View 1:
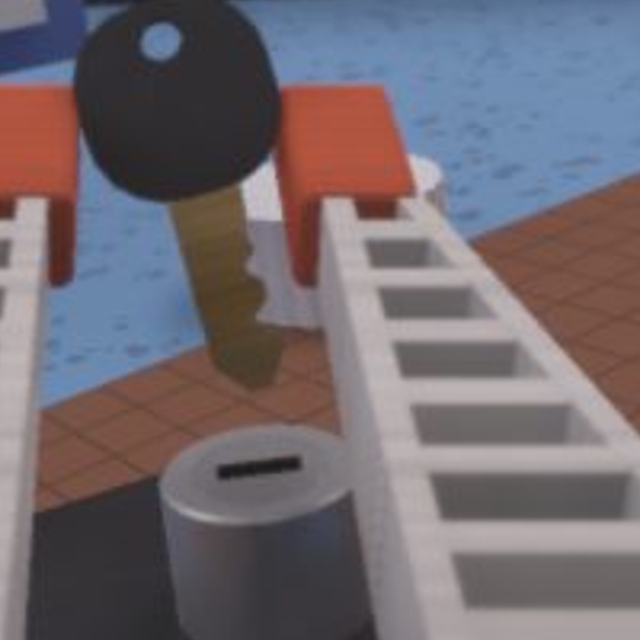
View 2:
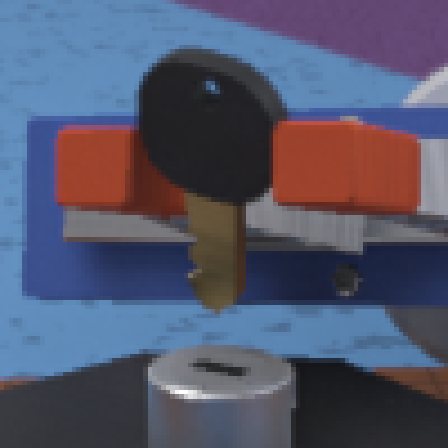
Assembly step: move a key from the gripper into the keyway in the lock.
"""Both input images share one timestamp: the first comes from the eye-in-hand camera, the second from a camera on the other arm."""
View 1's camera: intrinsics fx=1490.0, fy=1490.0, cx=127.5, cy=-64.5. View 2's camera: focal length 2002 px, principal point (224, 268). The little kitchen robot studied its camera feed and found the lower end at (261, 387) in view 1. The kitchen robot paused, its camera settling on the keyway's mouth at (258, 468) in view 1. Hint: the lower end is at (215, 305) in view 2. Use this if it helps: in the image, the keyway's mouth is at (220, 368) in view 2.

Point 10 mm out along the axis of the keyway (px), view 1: (244, 365)
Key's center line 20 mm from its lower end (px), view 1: (200, 176)
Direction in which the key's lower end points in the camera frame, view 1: [0.27, 0.94, -0.22]
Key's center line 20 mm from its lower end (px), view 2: (213, 179)
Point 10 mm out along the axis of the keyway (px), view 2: (220, 295)
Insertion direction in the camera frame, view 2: [-0.01, 0.95, 0.31]
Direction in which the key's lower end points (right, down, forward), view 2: [0.01, 0.79, 0.62]
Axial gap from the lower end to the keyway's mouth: 8.2 mm
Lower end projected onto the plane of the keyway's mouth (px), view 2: (215, 364)
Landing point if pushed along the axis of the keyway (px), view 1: (273, 471)

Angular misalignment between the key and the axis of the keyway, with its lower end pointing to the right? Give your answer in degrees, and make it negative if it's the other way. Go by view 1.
9

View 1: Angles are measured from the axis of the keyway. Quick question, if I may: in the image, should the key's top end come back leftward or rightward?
It should come back 9° rightward.

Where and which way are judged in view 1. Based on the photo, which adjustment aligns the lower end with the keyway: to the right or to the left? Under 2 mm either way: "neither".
neither

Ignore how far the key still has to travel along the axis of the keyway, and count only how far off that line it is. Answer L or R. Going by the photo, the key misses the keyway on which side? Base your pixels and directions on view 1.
R

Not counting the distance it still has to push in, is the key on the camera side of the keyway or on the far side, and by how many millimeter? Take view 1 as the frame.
On the camera side, 1.0 mm.

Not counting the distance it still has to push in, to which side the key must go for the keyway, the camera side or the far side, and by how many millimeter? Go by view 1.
To the far side, 1.0 mm.

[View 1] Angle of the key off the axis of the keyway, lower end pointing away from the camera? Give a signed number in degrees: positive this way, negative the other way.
-18

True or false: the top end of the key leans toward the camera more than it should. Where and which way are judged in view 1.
False
